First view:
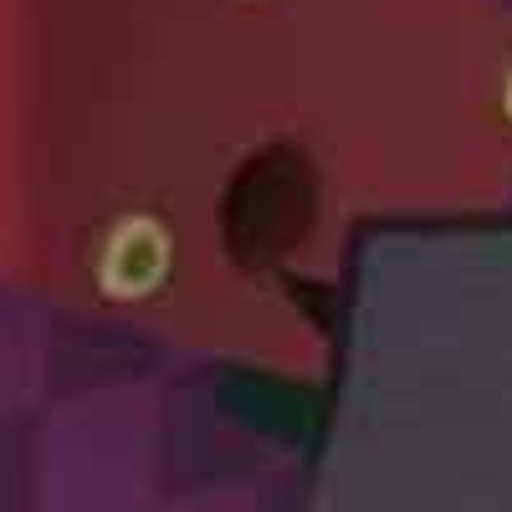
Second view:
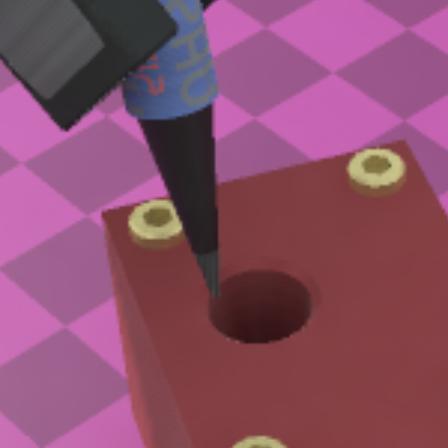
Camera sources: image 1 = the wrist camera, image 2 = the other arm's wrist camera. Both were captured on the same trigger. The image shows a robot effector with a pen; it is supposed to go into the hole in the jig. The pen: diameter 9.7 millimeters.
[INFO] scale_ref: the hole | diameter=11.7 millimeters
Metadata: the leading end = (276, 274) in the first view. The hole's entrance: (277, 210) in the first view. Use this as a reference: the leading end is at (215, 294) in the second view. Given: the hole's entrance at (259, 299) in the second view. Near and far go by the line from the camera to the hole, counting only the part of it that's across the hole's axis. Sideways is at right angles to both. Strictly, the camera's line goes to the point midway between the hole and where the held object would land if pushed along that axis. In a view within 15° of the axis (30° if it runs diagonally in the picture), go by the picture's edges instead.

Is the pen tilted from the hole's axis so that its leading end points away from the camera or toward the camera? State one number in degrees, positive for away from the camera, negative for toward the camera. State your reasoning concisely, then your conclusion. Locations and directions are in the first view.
If it were straight, the pen would be seen about 49° from end-on
It's seen about 32° from end-on
Its back end leans 49 - 32 = 17° toward the camera, so its leading end points away from the camera
Answer: 17
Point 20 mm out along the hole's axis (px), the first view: (456, 286)
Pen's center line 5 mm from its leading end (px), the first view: (304, 291)
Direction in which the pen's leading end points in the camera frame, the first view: [-0.53, -0.17, 0.83]
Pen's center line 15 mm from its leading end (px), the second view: (187, 167)
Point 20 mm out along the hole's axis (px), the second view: (248, 156)
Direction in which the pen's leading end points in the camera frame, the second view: [0.16, 0.79, 0.59]
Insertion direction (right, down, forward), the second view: [0.02, 0.61, 0.79]
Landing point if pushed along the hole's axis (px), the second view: (217, 310)
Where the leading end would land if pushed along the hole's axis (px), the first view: (256, 265)

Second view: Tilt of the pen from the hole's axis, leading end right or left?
Right

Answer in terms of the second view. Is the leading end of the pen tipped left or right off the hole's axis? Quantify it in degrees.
7 degrees right
